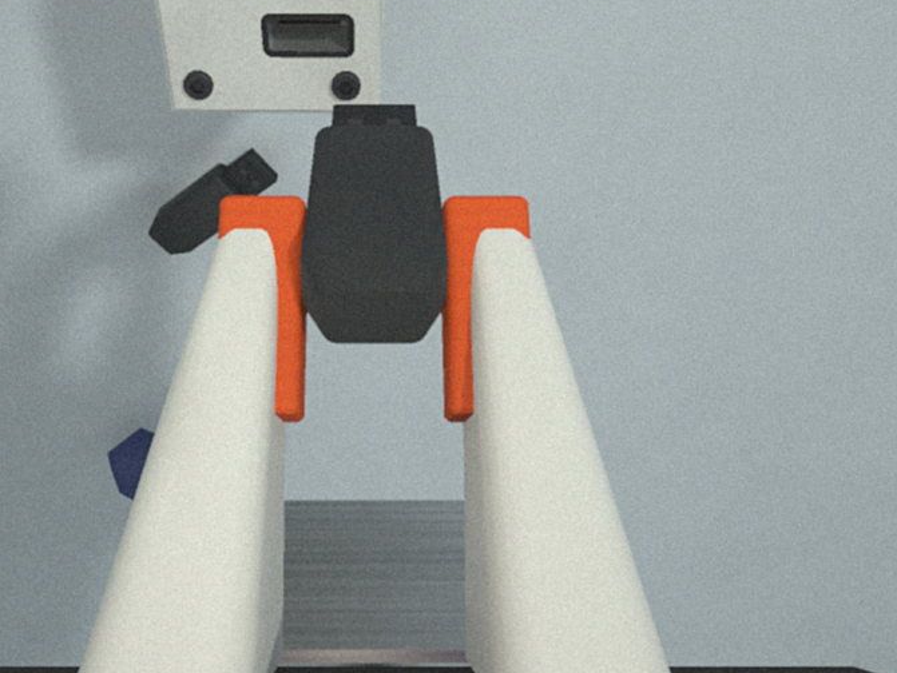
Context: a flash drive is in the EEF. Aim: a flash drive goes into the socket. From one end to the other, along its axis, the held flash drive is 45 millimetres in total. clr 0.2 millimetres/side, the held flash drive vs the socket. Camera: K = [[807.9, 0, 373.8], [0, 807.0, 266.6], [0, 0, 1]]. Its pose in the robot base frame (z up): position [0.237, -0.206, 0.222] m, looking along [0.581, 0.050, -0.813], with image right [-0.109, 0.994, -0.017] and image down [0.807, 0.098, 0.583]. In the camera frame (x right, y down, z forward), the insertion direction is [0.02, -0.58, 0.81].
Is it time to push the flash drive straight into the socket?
Not yet. Shift the flash drive 11.5 mm to the left and 5.4 mm toward the viewer. Then slide it straight in.
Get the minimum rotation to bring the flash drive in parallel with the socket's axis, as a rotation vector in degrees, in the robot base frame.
[1, -1, 0]
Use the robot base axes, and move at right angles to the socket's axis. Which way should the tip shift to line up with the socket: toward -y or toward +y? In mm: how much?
-y, 11.3 mm
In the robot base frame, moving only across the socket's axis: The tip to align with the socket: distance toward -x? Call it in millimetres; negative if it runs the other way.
+5.9
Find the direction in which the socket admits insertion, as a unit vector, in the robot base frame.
[0.00, 0.00, -1.00]
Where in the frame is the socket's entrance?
[308, 35]
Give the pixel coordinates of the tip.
[374, 117]
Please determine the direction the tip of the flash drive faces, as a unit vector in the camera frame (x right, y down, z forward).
[0.00, -0.60, 0.80]
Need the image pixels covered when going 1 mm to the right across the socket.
6.4
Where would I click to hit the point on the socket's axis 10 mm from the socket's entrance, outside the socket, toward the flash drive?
[302, 59]
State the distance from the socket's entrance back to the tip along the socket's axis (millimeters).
14.4 mm
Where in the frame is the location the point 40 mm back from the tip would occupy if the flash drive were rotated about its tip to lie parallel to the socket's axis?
[368, 279]
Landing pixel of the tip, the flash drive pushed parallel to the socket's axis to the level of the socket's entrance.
[375, 79]
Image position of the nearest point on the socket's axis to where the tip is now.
[299, 71]
